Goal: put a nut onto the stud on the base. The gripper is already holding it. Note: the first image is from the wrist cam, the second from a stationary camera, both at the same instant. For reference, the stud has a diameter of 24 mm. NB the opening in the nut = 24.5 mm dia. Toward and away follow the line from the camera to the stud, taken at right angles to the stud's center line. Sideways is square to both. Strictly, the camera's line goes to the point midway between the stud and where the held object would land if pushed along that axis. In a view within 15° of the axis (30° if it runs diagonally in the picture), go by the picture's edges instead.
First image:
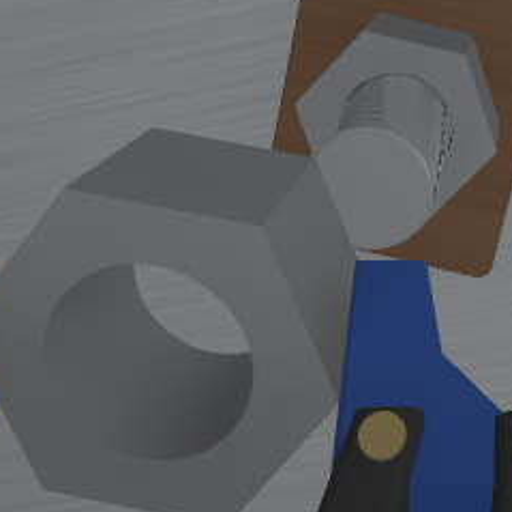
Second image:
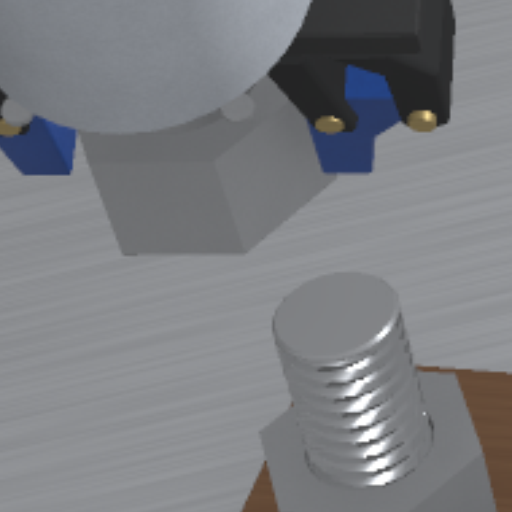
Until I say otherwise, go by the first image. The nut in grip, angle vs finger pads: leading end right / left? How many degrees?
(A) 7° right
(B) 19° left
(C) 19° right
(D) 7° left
A
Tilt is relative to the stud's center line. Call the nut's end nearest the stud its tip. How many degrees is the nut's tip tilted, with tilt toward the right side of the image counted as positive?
2°
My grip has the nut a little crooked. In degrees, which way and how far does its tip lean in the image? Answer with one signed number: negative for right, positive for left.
-2°
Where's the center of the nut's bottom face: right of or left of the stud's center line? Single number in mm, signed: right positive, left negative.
-13.3
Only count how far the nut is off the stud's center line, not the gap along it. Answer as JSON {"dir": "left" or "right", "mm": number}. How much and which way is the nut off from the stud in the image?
{"dir": "left", "mm": 13.3}
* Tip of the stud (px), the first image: (367, 190)
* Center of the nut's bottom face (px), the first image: (220, 273)
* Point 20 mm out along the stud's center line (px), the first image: (343, 244)
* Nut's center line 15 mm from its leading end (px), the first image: (169, 336)
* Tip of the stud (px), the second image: (334, 312)
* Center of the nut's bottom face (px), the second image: (217, 181)
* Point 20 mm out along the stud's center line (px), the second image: (312, 228)
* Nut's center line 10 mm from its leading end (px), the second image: (201, 136)
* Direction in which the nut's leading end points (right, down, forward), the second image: [0.20, 0.79, 0.58]
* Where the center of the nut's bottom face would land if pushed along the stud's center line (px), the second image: (255, 314)
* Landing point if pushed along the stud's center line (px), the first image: (284, 181)
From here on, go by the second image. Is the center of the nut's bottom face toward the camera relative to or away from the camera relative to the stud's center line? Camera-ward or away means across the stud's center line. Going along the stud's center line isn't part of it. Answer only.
Away
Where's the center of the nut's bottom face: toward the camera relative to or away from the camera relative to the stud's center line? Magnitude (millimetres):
Away, 5.5 mm
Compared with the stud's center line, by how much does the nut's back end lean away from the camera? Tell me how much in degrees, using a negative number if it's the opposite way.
1
